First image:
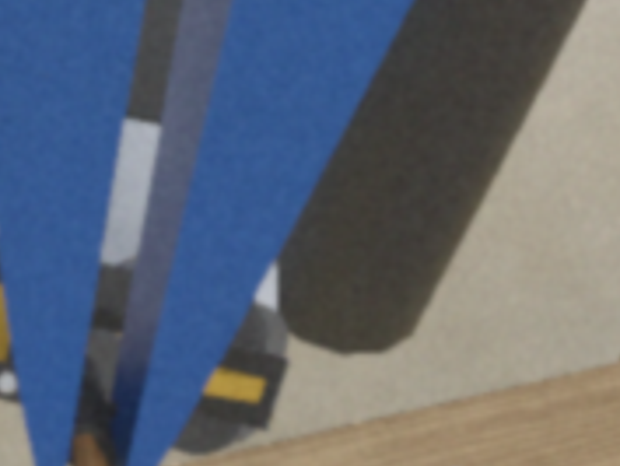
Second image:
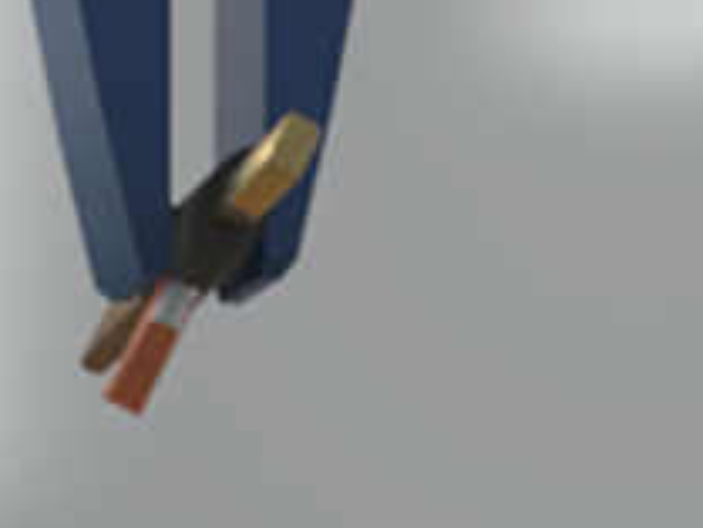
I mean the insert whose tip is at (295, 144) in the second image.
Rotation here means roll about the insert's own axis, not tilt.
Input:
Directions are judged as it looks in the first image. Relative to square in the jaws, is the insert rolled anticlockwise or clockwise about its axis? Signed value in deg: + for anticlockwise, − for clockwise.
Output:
27
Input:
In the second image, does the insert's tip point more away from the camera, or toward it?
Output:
toward
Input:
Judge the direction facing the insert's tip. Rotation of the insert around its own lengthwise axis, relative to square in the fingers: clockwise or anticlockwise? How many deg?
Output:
clockwise, 27°
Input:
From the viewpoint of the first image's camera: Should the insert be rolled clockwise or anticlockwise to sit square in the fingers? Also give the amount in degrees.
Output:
clockwise, 27°
